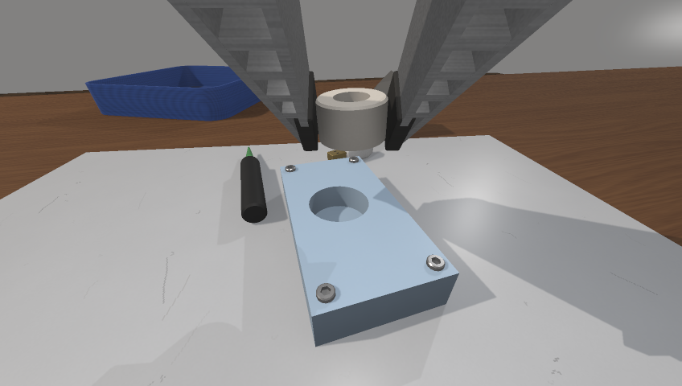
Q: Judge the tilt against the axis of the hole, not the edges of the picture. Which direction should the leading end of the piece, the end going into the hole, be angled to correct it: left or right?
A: left

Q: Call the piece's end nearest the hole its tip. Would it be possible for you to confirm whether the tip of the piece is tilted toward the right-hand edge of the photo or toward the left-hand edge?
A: It is tilted toward the right-hand edge.

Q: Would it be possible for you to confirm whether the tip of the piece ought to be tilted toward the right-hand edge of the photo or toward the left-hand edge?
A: It ought to be tilted toward the left-hand edge.

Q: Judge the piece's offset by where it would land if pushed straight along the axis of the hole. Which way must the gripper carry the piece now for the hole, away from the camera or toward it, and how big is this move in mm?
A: Toward the camera, 3 mm.

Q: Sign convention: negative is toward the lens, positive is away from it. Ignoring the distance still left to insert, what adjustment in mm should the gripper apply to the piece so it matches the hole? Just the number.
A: -3

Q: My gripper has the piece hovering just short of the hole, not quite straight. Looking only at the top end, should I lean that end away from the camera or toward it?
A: Away from the camera.

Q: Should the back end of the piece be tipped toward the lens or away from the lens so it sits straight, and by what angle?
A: Away from the lens, 2.7°

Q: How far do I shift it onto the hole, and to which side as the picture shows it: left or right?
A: 5 mm to the left

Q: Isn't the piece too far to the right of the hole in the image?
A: Yes
